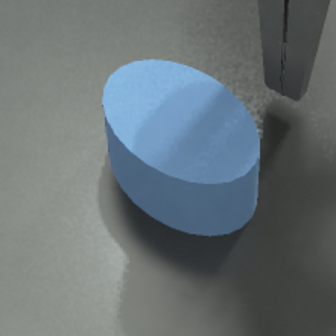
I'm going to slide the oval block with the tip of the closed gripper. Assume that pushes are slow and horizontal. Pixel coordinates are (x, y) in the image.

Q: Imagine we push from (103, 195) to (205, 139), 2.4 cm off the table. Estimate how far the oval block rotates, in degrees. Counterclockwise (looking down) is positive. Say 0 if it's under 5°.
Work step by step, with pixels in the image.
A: In the image, it goes mostly right.
The center of mass is at (180, 146). Projected to the push's height, it's at (180, 133).
The push's line passes below the center of mass.
Pushing right, below the center of mass, turns it counterclockwise.
Answer: 24
